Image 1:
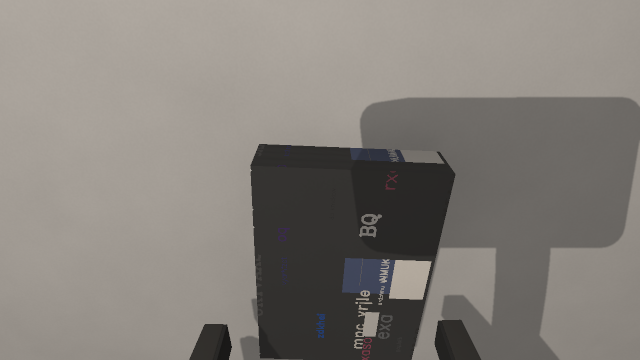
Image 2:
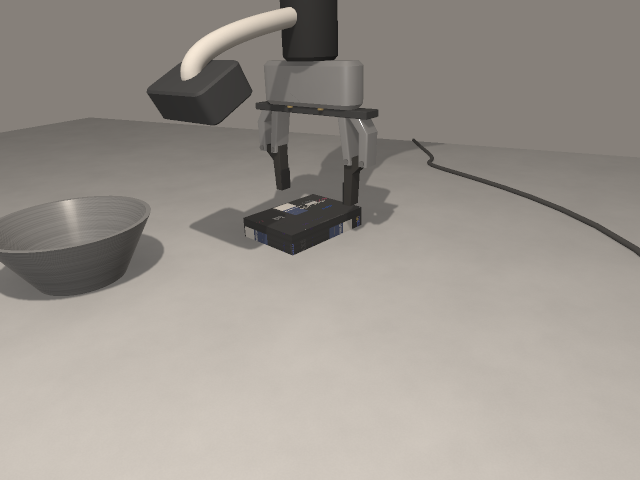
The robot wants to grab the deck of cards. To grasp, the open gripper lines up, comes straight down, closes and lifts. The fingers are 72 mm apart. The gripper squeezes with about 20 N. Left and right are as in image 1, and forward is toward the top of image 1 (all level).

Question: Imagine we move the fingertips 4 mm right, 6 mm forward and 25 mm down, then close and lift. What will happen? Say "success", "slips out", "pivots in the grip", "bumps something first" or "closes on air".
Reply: success
